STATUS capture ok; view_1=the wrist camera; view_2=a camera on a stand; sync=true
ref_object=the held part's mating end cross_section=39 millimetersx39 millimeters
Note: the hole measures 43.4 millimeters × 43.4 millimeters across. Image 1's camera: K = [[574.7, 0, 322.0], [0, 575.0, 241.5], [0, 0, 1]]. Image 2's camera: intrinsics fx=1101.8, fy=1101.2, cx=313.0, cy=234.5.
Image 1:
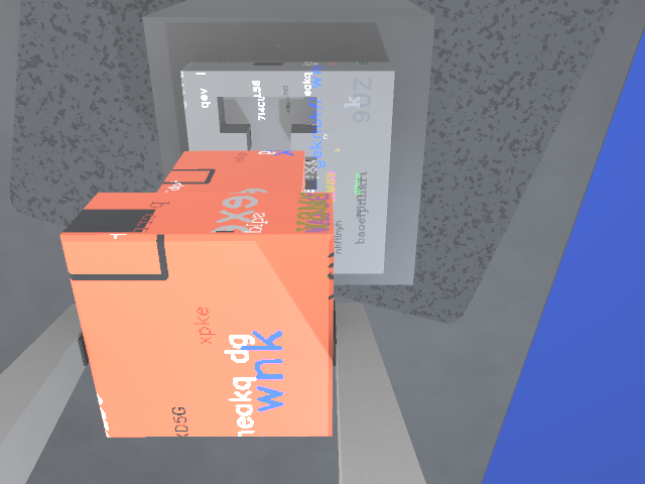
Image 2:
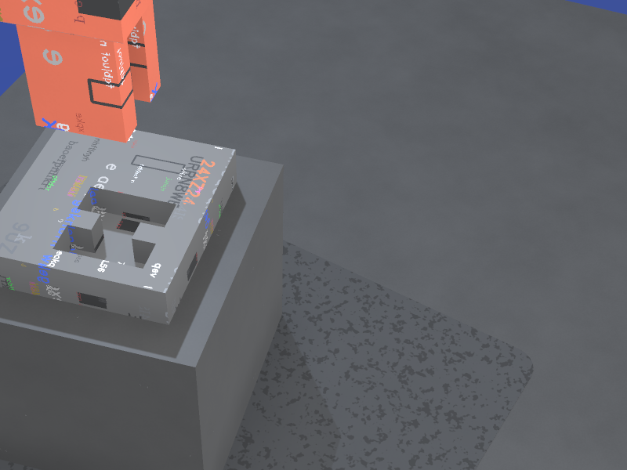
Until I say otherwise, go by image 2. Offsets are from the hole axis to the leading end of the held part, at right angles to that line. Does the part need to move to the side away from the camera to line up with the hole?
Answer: Yes

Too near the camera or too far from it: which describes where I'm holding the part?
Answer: Too near the camera.
